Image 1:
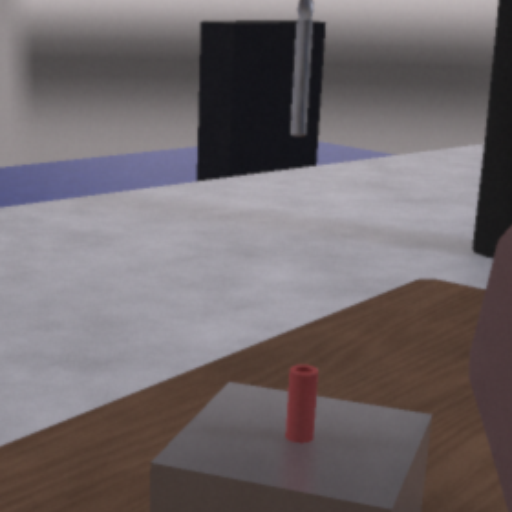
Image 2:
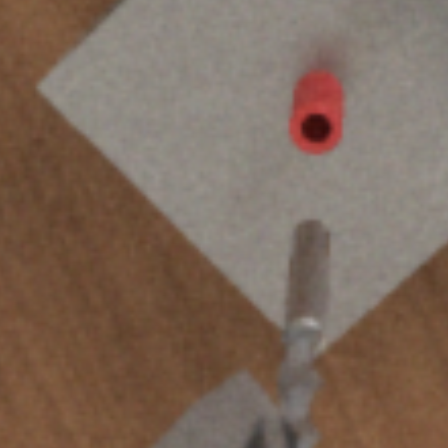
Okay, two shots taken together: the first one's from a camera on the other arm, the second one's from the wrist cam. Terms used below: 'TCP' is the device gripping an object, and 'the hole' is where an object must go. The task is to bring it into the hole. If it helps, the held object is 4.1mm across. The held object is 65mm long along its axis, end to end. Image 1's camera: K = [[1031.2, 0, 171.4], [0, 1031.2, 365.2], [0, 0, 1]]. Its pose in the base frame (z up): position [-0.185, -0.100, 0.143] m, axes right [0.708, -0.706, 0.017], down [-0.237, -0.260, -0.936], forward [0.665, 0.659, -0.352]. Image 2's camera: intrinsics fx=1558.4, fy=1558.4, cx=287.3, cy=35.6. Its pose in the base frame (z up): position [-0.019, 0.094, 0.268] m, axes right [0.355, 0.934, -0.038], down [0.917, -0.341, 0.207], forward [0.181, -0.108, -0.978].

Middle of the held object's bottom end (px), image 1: (298, 135)
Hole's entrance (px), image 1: (304, 369)
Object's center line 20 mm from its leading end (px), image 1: (302, 55)
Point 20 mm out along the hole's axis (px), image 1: (308, 302)
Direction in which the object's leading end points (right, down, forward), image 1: [-0.02, 0.94, 0.35]
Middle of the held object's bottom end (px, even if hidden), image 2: (311, 235)
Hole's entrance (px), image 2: (315, 129)
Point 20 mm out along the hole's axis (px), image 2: (313, 167)
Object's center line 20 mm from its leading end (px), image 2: (306, 303)
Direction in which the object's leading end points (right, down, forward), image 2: [0.04, -0.21, 0.98]
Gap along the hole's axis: 66.0 mm
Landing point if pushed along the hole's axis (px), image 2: (321, 90)
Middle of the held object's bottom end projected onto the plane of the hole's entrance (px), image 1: (284, 371)
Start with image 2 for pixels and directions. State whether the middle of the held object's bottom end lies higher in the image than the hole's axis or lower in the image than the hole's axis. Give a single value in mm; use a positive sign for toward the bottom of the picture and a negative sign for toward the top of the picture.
-6.1
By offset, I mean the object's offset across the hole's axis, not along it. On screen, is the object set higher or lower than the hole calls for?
higher
